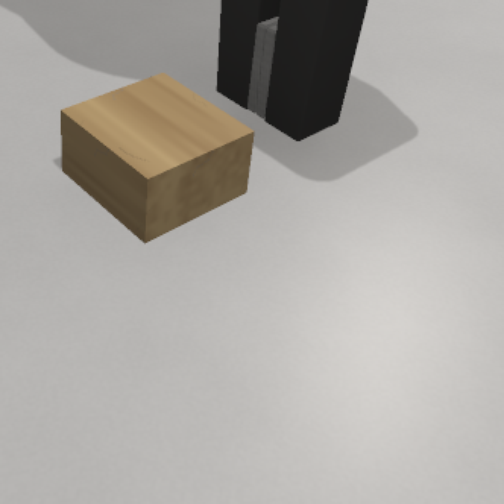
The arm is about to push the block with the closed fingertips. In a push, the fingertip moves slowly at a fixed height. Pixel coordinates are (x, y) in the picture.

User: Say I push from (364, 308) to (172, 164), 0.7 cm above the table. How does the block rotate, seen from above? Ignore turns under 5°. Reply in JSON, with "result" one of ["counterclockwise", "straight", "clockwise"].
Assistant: {"result": "straight"}
